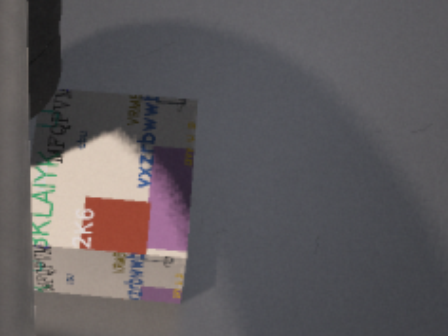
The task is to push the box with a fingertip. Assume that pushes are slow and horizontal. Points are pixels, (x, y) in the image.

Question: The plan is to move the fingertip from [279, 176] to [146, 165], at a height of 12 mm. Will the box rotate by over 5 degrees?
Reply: Yes.
